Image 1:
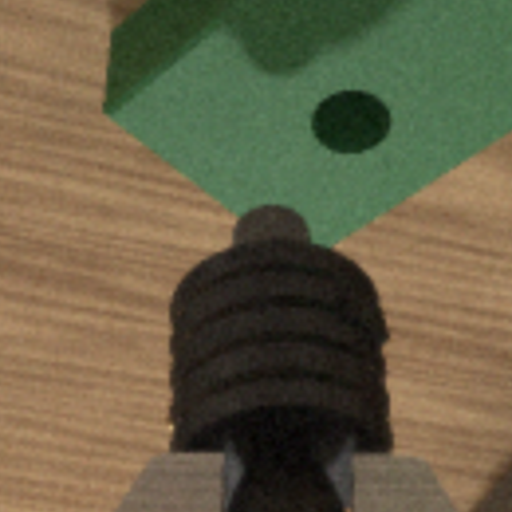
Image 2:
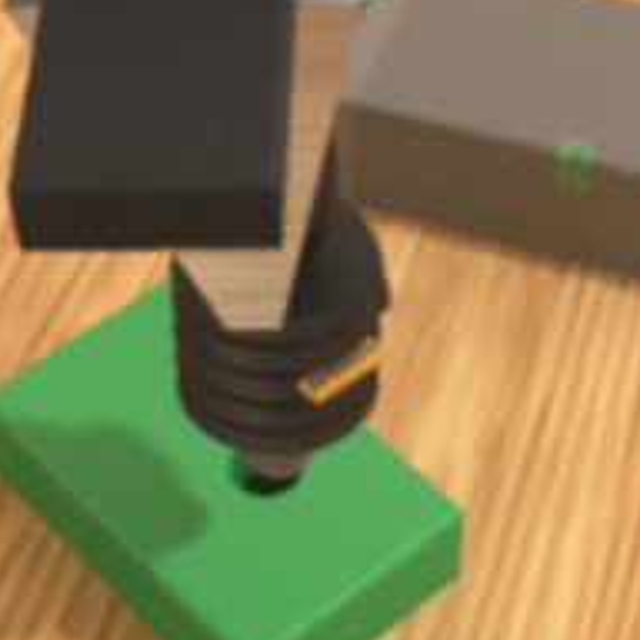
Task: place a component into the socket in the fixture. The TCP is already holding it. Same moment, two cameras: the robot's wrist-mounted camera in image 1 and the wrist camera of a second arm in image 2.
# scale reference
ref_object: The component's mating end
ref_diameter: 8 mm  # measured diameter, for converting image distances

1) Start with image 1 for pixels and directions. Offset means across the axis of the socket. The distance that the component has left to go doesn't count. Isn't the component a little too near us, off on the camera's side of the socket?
No

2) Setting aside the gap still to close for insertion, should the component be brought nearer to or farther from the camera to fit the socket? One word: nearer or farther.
nearer

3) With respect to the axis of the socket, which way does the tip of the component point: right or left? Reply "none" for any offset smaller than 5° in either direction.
none

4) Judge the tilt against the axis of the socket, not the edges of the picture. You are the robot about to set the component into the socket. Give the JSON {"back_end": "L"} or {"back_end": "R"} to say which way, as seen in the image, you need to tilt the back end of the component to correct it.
{"back_end": "L"}

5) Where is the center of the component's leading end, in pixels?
[271, 232]

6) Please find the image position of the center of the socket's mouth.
[351, 123]

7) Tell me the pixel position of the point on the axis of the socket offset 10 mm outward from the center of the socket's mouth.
[352, 190]

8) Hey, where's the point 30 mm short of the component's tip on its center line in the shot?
[283, 472]

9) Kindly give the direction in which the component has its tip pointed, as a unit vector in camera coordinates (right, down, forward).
[-0.05, -0.87, 0.49]

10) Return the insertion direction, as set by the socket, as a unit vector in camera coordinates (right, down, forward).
[0.00, -0.87, 0.50]

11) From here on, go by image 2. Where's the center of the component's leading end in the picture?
[278, 450]

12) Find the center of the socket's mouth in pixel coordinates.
[265, 467]

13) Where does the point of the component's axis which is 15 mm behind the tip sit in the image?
[277, 353]

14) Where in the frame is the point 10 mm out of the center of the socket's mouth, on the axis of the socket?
[263, 411]

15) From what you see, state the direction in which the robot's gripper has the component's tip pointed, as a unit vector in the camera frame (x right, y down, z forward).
[-0.01, 0.71, 0.71]

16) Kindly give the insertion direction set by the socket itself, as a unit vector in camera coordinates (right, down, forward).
[0.00, 0.67, 0.74]

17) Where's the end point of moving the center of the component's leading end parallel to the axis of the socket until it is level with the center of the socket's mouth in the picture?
[280, 527]

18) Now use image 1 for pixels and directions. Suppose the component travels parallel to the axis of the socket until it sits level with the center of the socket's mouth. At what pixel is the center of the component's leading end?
[272, 136]

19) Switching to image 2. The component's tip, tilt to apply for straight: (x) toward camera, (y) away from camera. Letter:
y

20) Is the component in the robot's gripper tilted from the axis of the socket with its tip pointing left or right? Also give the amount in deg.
0°
